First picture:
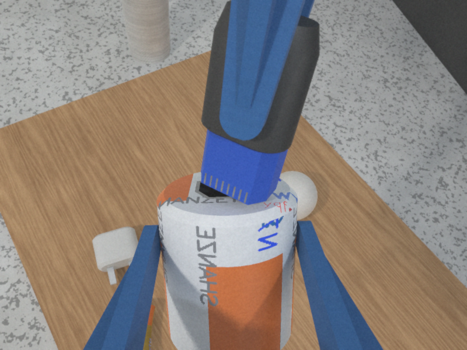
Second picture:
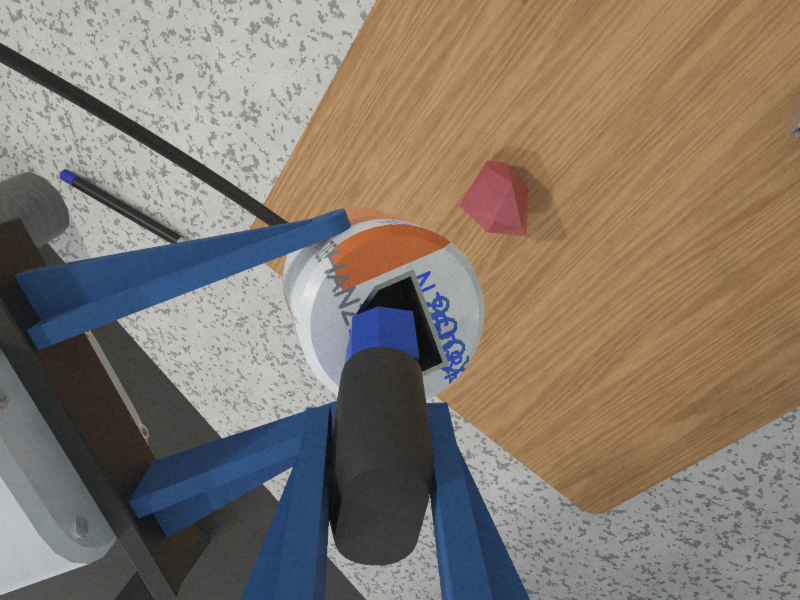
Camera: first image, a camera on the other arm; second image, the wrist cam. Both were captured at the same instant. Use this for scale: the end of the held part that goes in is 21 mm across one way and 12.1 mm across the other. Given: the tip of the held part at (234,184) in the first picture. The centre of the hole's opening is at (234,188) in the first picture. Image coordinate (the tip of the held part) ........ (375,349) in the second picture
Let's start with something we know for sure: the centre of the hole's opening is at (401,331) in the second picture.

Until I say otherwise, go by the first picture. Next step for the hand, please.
Tilt the held part's rear end 11 deg left and 16 deg away from the camera, pivoting on its tip. Roll it 29 deg counterclockwise, as seen from its rear end. Shift the held part 7 mm away from the camera. Then slide it straight in.
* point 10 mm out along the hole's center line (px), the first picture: (234,157)
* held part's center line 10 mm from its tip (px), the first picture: (240,154)
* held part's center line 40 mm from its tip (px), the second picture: (380,489)
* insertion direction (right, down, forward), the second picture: [-0.25, -0.22, 0.94]
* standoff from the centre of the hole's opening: 4 mm
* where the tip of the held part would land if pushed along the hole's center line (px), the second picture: (371,343)
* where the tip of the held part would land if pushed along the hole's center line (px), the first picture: (234,197)
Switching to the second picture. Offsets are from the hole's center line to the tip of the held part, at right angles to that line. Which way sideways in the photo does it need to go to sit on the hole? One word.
right
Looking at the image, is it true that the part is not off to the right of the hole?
Yes
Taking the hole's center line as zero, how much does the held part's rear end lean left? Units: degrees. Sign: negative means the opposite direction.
11
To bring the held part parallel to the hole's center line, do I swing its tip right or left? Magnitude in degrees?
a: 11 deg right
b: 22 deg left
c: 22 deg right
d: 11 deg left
d
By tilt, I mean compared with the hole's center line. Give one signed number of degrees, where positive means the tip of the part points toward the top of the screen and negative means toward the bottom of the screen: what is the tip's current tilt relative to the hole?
16
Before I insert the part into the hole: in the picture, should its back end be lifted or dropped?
Lifted
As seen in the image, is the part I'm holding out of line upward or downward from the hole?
downward
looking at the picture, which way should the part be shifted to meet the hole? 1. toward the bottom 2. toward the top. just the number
2
